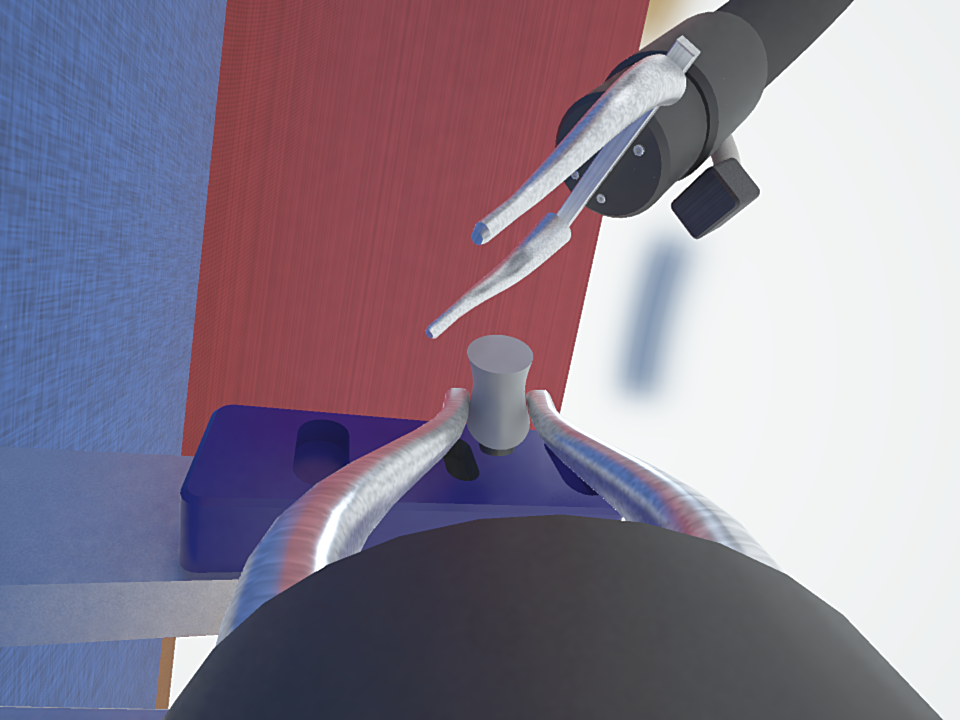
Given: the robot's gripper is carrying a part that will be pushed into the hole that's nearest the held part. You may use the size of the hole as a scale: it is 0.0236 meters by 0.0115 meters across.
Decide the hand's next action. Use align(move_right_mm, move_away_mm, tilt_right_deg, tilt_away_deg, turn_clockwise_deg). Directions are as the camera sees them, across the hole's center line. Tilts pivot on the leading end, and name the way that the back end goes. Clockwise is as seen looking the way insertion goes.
align(-10.2, 3.9, 15, -8, -16)
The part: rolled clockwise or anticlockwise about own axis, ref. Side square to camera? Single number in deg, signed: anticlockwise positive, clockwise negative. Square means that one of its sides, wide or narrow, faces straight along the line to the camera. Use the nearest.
+2
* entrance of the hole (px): (459, 457)
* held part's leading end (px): (496, 441)
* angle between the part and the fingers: 90 degrees
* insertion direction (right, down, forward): [-0.26, 0.88, 0.39]
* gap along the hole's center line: 13.4 mm
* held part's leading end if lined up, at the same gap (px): (468, 425)
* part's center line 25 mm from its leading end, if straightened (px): (519, 373)
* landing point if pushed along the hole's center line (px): (485, 473)
